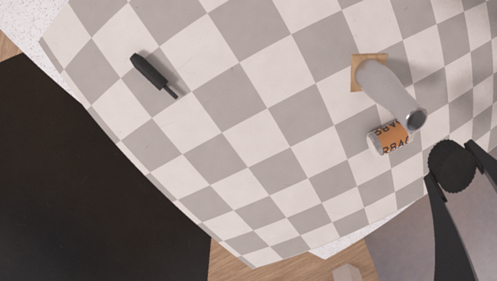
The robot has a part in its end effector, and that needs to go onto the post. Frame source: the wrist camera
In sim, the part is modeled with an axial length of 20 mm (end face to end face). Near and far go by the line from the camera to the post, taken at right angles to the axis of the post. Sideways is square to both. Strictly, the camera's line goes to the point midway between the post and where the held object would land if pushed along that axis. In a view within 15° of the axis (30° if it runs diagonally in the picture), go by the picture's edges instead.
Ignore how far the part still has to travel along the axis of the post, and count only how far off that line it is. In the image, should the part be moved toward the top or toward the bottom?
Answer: Top
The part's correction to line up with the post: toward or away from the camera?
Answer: Toward
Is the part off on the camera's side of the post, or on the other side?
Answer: the other side
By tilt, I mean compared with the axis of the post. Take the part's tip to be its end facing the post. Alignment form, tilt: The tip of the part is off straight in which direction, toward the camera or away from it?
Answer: The tip is off straight by 30° away from the camera.
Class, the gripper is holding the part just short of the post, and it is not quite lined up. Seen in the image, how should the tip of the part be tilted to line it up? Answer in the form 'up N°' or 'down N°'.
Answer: up 5°
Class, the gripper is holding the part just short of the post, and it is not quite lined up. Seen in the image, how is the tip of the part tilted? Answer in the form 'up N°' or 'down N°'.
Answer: down 5°
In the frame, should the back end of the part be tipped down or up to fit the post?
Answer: down
